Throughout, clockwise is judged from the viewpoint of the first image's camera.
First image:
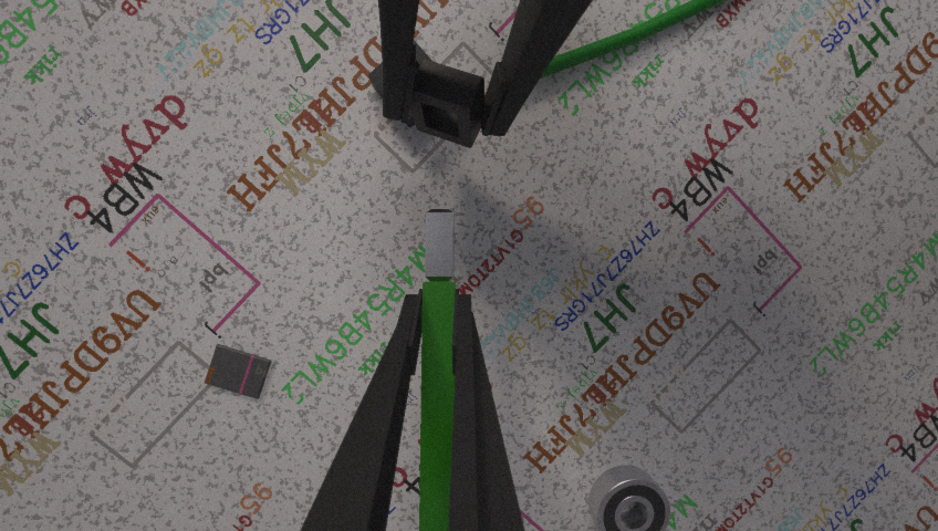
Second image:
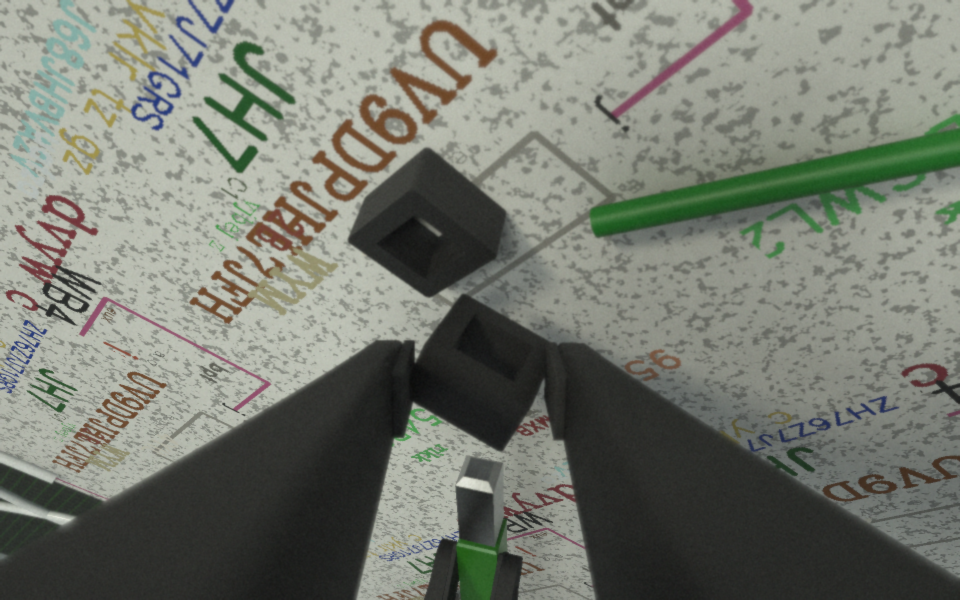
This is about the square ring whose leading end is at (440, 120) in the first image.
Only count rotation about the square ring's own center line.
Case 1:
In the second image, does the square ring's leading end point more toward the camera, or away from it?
away
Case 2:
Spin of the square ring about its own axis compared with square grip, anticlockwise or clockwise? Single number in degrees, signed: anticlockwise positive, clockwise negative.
19
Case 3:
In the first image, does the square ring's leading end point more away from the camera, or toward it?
toward
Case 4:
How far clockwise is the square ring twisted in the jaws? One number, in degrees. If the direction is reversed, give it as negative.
-19
